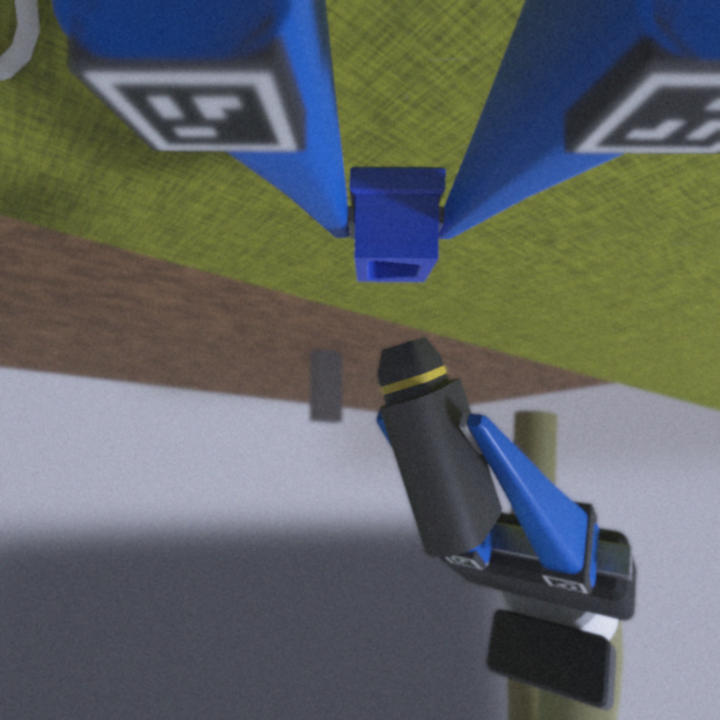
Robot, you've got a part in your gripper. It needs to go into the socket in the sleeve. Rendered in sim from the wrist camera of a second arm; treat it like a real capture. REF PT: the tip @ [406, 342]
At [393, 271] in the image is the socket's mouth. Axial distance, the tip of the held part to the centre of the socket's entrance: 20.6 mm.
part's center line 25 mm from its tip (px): [430, 421]
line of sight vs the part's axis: 88 degrees
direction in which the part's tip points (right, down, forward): [-0.30, -0.95, 0.02]
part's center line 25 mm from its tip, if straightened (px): [405, 424]
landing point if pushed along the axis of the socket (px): [406, 275]
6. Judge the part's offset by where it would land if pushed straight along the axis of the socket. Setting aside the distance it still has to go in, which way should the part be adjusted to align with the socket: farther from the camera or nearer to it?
Nearer
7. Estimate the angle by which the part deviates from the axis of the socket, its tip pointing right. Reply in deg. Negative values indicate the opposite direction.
-18
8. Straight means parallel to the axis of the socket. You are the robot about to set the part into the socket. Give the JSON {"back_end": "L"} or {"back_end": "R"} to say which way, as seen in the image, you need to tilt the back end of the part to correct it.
{"back_end": "L"}
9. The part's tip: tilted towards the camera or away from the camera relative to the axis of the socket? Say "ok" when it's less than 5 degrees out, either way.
ok
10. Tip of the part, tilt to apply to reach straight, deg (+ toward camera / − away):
-2°
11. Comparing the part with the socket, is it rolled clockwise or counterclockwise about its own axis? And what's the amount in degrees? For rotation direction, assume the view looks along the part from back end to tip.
30 degrees counterclockwise
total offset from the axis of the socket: 7 mm
